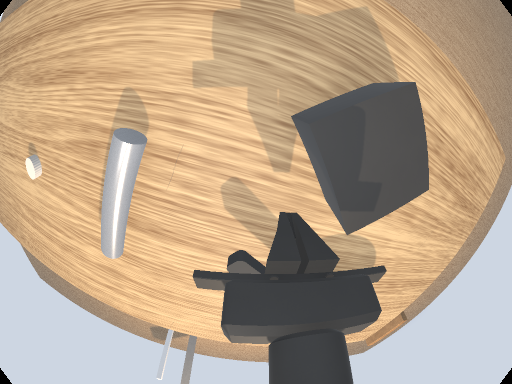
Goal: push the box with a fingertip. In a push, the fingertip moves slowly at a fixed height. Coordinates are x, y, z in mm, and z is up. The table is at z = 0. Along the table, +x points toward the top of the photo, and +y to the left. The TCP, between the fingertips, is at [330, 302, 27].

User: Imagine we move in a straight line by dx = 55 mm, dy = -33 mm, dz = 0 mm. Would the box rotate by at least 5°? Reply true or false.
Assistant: true

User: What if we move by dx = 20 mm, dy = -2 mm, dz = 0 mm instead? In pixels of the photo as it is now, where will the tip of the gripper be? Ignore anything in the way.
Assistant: [291, 195]

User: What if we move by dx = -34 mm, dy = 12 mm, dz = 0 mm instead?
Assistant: [271, 246]

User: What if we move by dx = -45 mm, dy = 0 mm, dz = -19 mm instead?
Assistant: [280, 241]
